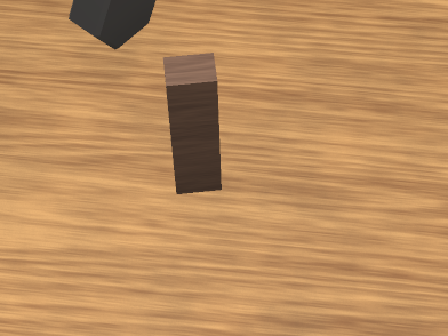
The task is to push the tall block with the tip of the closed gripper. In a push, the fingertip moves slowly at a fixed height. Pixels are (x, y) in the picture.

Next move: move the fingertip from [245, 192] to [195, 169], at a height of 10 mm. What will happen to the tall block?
It slides along with almost no turn.
